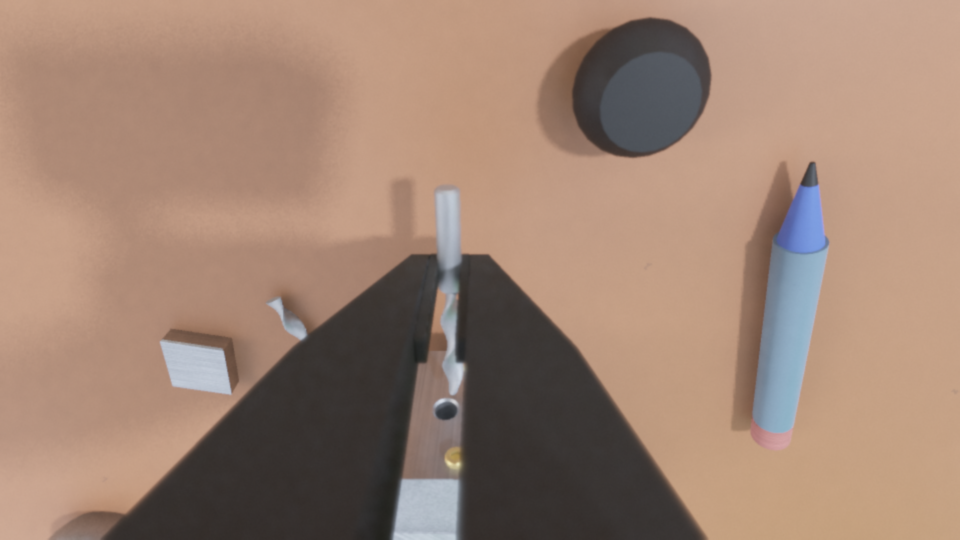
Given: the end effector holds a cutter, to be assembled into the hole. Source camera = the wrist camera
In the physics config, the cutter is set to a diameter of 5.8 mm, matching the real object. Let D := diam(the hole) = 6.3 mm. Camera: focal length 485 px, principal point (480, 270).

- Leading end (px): (453, 387)
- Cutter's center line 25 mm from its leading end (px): (451, 312)
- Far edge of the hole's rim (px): (445, 400)
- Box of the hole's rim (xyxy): [434, 400, 457, 418]
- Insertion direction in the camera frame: [0.05, 0.81, 0.58]
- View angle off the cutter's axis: 48°
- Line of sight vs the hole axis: 39°
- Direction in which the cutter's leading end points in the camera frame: [0.00, 0.88, 0.48]
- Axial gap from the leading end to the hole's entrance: 3.7 mm
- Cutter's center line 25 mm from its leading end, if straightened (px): (445, 320)
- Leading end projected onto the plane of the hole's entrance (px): (454, 396)

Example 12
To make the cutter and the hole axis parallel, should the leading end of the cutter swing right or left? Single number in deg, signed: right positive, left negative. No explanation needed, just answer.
4

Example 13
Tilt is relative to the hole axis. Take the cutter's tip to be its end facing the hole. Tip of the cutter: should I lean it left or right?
Right.

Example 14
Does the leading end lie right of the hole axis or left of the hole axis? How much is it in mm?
2.8 mm right

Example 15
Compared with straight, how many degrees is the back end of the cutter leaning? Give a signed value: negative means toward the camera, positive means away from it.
+6°

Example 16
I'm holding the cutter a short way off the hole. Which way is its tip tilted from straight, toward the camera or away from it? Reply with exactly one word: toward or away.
toward

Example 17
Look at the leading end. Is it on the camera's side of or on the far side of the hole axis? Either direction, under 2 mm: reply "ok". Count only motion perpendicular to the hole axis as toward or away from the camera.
Far side
